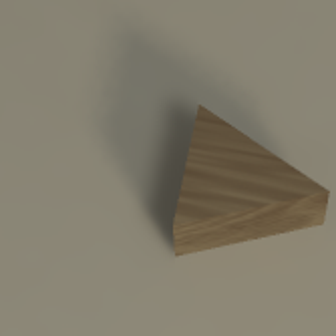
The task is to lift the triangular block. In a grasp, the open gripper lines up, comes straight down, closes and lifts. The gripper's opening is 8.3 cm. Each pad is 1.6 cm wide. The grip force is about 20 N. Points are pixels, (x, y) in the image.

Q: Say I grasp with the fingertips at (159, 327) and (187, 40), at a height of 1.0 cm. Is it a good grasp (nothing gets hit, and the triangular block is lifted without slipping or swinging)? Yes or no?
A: Yes
